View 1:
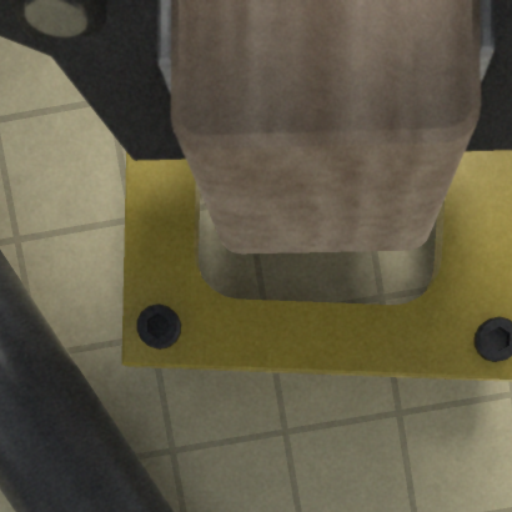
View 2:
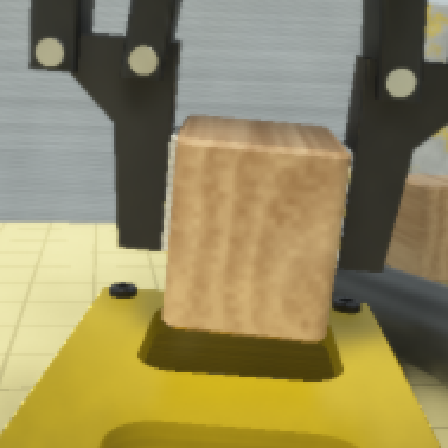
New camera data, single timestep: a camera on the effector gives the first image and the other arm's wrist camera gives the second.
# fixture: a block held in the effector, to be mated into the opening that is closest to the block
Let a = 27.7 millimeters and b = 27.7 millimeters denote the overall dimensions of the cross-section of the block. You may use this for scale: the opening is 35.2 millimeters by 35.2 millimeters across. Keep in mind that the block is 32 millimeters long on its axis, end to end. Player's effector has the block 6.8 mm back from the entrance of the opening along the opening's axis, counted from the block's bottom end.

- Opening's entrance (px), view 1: (320, 175)
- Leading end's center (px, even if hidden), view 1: (323, 149)
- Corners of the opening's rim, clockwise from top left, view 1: (199, 40), (453, 48), (438, 306), (192, 297)
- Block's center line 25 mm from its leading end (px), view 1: (323, 35)
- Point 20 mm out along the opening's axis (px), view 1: (328, 118)
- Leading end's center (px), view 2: (241, 305)
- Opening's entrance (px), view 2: (240, 338)
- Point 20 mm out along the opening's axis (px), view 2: (245, 233)
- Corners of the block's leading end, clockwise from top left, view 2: (176, 273), (305, 285), (322, 344), (165, 328)
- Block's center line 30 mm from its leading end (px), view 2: (259, 144)
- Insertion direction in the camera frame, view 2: [-0.04, 0.99, 0.15]
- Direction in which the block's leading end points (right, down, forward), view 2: [-0.08, 0.97, 0.24]
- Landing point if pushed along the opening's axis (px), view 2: (240, 340)
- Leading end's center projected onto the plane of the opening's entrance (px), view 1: (321, 166)
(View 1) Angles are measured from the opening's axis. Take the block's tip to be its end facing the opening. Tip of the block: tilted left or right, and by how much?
Right by 4°
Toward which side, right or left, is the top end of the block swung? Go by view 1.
left
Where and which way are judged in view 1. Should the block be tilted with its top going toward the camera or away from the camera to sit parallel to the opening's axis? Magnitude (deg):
Toward, 5°
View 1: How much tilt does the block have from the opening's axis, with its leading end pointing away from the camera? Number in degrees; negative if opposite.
-5
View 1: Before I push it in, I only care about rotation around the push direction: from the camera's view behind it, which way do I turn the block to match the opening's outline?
Clockwise
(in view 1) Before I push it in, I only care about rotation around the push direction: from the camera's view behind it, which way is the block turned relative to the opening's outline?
Counterclockwise
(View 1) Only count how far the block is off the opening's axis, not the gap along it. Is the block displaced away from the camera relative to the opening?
Yes
